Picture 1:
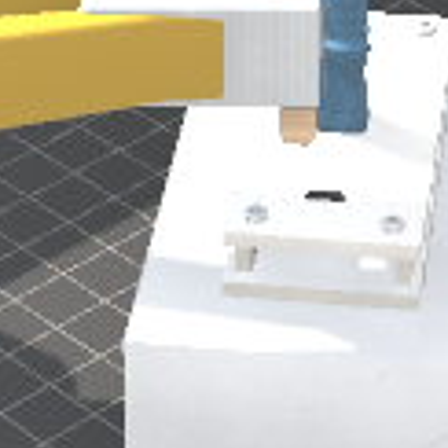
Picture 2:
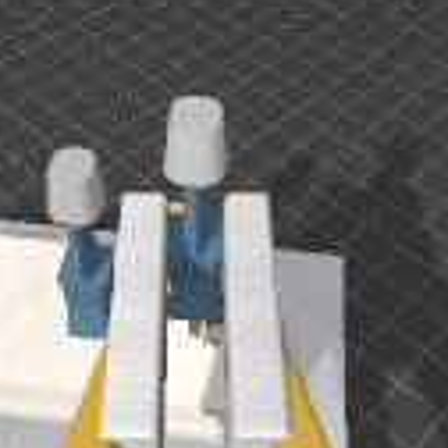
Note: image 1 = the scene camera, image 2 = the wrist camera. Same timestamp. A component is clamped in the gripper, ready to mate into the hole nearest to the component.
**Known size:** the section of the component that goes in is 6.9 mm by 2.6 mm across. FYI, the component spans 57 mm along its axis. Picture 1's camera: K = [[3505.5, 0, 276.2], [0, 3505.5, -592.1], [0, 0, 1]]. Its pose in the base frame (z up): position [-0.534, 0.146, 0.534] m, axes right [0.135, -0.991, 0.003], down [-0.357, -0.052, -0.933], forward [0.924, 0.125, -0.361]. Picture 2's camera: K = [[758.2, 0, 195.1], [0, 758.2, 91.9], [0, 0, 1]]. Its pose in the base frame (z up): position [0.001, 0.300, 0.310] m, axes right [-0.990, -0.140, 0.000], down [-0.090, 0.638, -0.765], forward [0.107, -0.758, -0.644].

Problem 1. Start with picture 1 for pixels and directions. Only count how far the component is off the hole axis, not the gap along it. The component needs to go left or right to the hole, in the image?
Right

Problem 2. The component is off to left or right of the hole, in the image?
Left

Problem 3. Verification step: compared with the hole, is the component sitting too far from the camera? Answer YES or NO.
YES

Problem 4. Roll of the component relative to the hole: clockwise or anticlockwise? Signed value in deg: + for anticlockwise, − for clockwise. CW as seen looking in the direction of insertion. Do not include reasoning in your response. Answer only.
2
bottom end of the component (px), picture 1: (297, 143)
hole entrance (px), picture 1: (325, 195)
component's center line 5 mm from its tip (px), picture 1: (297, 119)
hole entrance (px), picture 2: (213, 330)
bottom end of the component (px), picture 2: (195, 328)
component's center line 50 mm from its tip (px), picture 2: (195, 149)
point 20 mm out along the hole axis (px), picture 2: (214, 272)
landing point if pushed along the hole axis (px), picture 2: (195, 352)
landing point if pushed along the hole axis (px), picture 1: (297, 183)

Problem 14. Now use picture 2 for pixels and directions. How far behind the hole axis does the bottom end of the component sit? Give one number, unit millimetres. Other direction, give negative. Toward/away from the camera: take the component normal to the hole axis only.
-5
